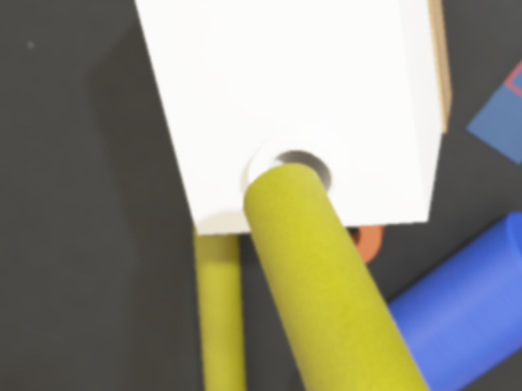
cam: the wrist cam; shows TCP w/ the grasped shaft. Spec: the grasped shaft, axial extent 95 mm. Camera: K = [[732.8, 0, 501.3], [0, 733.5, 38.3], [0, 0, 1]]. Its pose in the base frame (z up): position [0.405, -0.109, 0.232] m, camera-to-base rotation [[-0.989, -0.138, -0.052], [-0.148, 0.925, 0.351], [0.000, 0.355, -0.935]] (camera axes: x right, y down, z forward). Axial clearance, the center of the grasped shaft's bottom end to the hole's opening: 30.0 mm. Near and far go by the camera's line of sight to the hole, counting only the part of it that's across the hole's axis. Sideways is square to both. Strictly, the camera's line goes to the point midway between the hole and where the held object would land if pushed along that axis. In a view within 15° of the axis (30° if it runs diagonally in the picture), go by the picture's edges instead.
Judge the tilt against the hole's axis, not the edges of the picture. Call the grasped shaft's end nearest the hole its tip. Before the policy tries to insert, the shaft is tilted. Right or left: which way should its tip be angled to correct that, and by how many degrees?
Right, 29 degrees
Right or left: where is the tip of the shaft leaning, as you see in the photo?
left
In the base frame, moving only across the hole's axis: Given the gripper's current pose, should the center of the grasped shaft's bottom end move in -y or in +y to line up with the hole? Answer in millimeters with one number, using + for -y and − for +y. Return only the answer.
-16
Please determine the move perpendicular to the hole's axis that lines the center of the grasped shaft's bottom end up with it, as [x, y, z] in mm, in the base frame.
[4.1, 16.0, 0.0]
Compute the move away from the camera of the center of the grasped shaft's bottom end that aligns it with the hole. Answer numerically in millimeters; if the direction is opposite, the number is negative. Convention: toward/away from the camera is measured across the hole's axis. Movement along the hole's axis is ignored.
16
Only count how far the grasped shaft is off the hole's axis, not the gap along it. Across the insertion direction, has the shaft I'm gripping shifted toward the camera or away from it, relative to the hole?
It has shifted toward the camera.
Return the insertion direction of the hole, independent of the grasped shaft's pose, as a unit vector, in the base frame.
[0.00, 0.00, -1.00]
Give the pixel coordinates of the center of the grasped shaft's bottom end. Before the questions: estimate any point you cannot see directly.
(282, 196)
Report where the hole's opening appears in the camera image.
(297, 181)
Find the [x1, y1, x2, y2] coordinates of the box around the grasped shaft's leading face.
[242, 163, 321, 229]
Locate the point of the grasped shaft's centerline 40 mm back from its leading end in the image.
(351, 353)
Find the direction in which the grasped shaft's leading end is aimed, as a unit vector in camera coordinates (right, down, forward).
[-0.48, -0.41, 0.77]
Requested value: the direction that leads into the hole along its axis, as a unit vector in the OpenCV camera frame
[0.00, -0.36, 0.93]
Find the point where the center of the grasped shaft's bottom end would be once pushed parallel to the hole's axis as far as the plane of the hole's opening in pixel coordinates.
(319, 123)
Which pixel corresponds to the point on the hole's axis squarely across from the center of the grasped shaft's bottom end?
(258, 262)
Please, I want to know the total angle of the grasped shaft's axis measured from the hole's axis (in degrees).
30°
